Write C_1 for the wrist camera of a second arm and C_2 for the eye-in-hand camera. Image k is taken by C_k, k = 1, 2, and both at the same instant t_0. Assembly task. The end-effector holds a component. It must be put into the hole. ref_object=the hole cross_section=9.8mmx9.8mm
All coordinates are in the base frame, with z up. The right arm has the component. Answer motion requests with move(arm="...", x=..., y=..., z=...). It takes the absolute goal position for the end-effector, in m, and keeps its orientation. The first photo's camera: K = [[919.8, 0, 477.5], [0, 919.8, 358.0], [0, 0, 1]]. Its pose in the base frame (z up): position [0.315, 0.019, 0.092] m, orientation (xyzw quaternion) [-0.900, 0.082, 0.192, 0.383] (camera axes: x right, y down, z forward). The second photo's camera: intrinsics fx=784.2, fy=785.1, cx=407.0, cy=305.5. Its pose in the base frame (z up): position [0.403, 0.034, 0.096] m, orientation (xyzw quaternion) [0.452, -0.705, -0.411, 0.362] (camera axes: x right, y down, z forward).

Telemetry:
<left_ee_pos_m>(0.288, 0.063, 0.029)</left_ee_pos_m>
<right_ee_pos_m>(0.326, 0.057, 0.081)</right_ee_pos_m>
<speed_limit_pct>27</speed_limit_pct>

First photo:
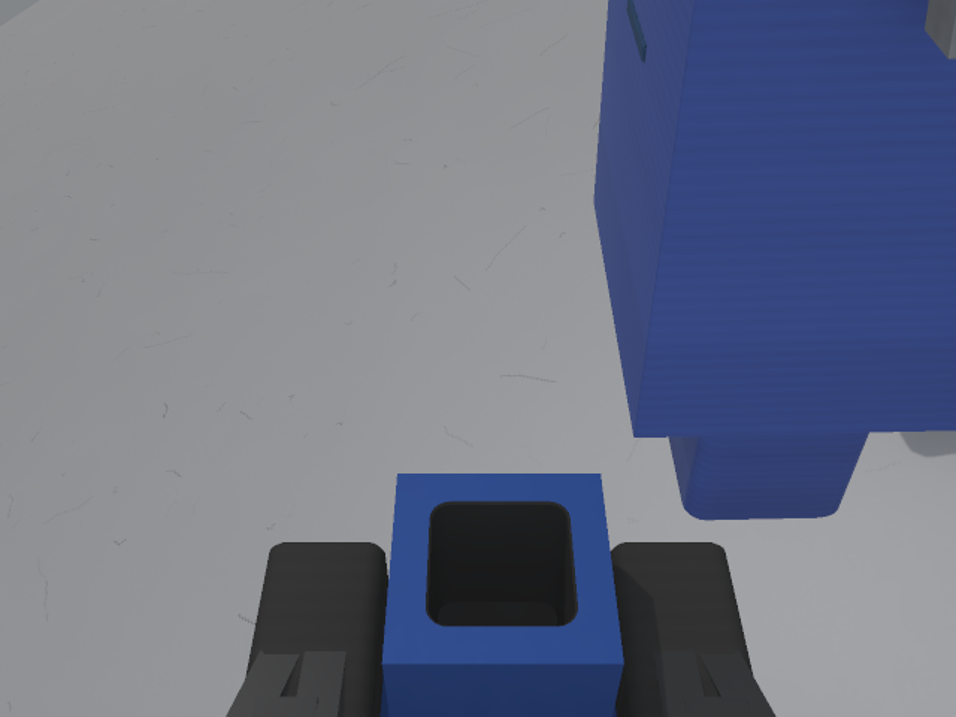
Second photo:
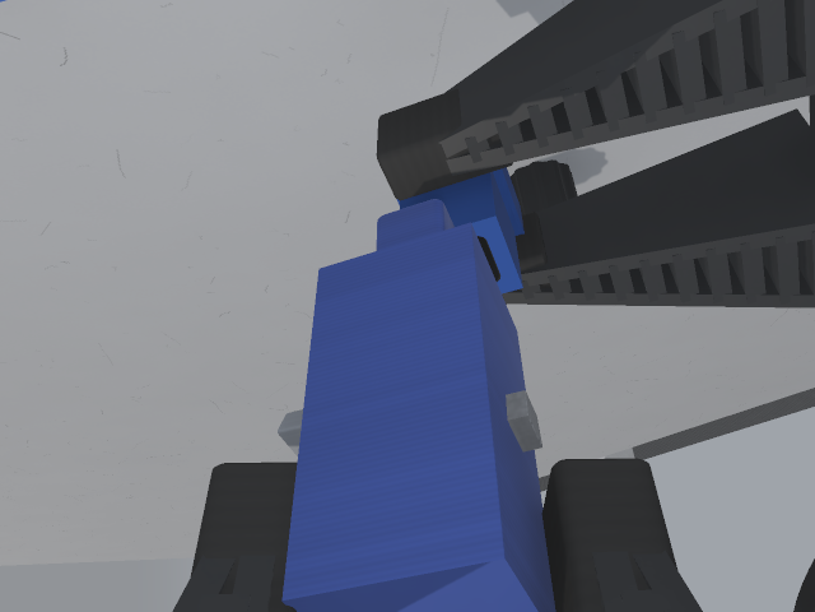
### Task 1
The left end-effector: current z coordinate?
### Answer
0.029 m
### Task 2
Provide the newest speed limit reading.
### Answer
27%
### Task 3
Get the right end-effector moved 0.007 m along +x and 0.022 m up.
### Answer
move(arm="right", x=0.333, y=0.057, z=0.103)
